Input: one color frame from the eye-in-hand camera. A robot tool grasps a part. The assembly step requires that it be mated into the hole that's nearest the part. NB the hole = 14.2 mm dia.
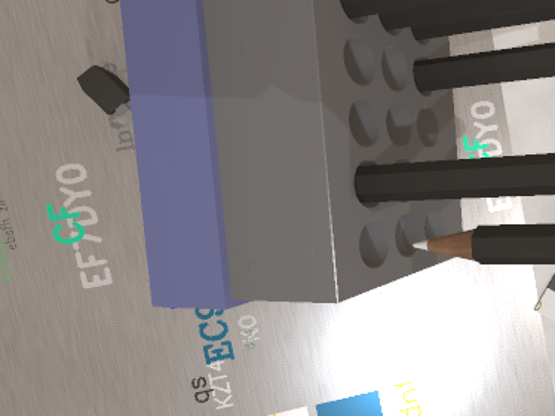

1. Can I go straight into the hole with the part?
Yes. It's lined up and straight, so push it straight in.
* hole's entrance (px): (374, 244)
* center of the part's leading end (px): (414, 245)
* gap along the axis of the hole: 13.2 mm
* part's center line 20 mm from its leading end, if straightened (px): (478, 244)
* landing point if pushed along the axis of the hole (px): (374, 245)
